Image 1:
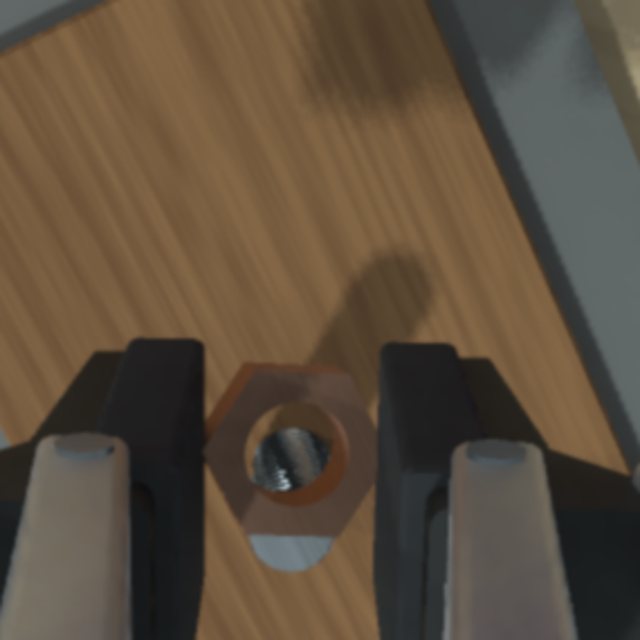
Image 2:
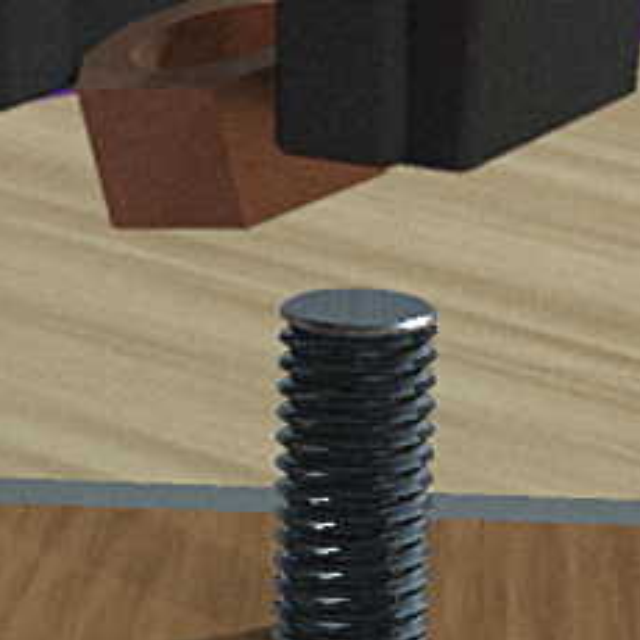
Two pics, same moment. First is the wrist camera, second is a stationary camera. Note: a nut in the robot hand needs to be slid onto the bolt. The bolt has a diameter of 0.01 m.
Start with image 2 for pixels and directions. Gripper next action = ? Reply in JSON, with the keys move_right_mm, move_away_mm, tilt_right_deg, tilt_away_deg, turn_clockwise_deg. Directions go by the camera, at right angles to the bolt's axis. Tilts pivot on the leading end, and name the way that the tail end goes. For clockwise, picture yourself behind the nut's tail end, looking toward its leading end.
{"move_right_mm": 6.4, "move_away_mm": 13.6, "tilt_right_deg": 14, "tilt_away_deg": 6, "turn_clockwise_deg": 0}
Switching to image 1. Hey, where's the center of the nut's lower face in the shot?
[283, 442]
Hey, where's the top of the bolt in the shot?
[291, 533]
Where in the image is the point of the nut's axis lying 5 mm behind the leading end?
[291, 449]
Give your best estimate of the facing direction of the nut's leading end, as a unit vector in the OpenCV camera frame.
[-0.19, -0.13, 0.97]
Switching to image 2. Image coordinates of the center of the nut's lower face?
[254, 175]
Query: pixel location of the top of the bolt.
[358, 306]
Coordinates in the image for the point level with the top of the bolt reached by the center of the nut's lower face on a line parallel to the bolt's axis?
[250, 362]
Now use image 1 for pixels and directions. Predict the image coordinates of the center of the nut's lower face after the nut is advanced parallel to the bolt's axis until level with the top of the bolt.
[284, 406]
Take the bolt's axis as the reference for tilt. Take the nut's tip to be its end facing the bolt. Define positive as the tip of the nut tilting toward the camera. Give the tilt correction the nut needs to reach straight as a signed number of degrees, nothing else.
12
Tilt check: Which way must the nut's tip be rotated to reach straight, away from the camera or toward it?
The tip must be rotated 12° toward the camera.
